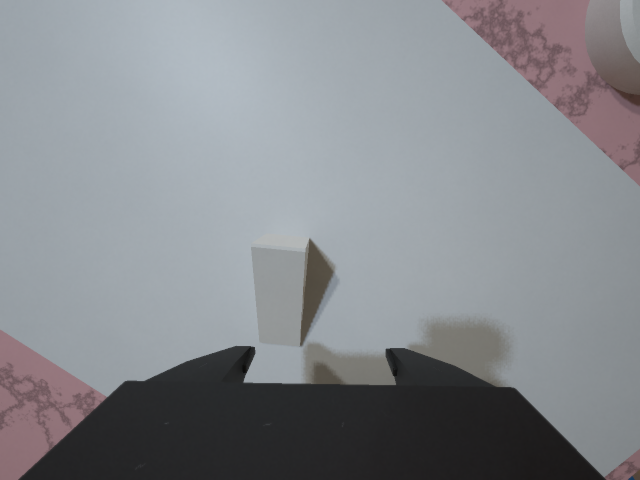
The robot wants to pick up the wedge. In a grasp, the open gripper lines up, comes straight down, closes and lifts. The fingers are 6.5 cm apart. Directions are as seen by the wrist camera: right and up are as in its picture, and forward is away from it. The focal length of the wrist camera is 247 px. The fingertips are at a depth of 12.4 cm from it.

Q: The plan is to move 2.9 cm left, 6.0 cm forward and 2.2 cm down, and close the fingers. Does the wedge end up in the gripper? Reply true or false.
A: false

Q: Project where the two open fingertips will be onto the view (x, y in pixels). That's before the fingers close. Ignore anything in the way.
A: (237, 344) and (324, 345)

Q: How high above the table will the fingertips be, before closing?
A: 0.8 cm
